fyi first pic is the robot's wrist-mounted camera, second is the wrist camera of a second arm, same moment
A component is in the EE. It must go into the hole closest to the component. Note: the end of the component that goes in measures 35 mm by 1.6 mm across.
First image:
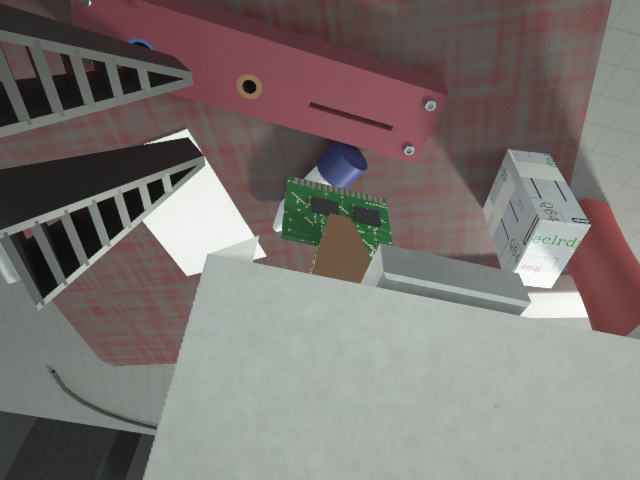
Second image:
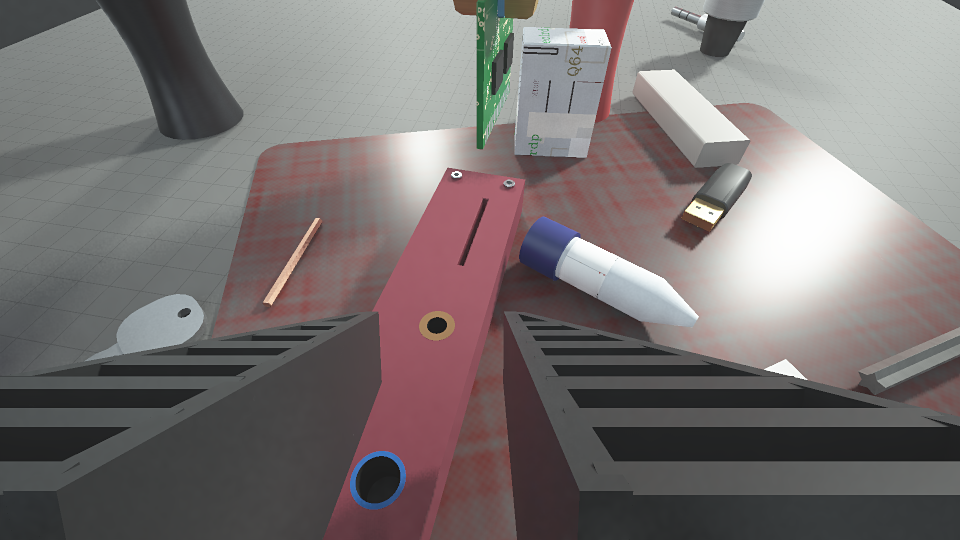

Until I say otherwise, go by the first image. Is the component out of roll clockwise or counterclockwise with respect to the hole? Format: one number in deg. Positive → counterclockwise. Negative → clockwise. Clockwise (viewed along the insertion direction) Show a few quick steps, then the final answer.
Across its leading end, its midline runs from (287, 177) to (384, 199)
Matched to the hole, that would run from (287, 176) to (384, 200)
So it's rolled about 1° counterclockwise
Answer: 1
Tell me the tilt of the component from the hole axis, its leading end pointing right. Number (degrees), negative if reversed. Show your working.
Leading end at (337, 188)
10 mm back along its center line: (337, 206)
If it were straight, that would be at (335, 206)
The difference has a component of 1.6 px right
At about 3.03 px/mm, that's 1.6 / 3.03 = 0.5 mm
Its back end leans asin(0.5 / 10) = 3° that way, so its leading end points left
Answer: -3
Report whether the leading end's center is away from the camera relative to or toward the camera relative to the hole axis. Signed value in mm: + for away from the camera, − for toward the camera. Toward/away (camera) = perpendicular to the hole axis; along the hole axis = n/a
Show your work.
The first image: leading end at (337, 188), hole at (351, 116)
The second image: leading end at (494, 118), hole at (473, 229)
Let g be the gap along the axis, d the offset away from the first image's camera, and s the offset to the right in the first image
s ≈ -3.9 mm
In the first image it looks 24.1 mm out along the axis: 0.45 g + 0.89 d + 0.02 s = 24.1
In the second image it looks 29.8 mm out along the axis: 0.75 g + 0.01 d + 0.67 s = 29.8
Solving: g = 43.1 mm, d = 5.4 mm
Answer: 5.4
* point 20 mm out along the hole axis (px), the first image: (350, 141)
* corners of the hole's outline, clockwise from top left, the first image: (309, 102), (392, 126), (391, 130), (308, 106)
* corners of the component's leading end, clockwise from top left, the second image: (504, 92), (509, 93), (482, 150), (476, 149)
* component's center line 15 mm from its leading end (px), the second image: (496, 59)
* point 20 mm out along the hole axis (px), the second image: (474, 181)
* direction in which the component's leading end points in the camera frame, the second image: [-0.01, 0.72, 0.70]
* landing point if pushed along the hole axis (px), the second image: (489, 236)
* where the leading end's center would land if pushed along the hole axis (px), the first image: (341, 128)
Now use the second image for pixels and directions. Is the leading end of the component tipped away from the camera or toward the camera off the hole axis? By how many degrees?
3° toward
